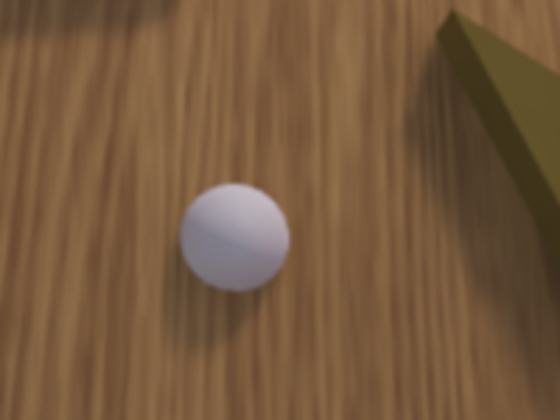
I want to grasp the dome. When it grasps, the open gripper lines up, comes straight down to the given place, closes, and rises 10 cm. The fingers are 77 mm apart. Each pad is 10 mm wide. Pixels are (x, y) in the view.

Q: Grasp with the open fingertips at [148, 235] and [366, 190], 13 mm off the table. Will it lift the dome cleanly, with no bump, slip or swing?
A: No.
